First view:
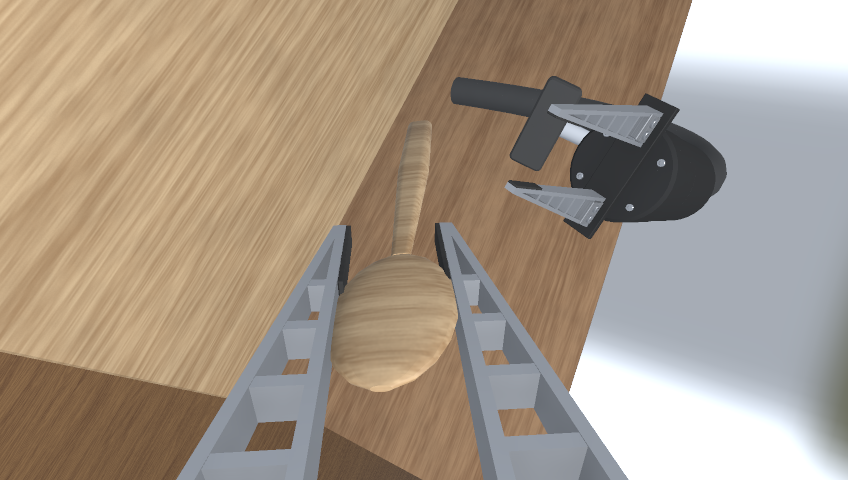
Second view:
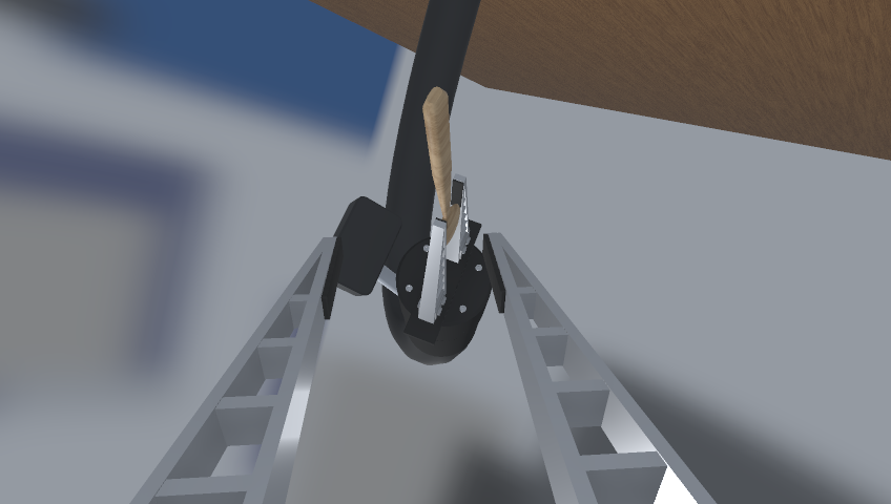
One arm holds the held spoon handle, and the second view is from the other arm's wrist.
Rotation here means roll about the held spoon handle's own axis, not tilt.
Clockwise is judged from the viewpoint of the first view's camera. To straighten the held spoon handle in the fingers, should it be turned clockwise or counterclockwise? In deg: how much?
Clockwise, 8°
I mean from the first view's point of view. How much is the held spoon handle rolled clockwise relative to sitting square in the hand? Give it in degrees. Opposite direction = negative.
-8
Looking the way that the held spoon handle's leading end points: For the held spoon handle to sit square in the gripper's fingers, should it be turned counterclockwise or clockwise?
Clockwise
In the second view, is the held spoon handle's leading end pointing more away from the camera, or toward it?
Toward
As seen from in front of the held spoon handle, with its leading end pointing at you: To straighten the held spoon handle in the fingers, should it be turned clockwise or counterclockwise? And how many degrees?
Counterclockwise, 8°
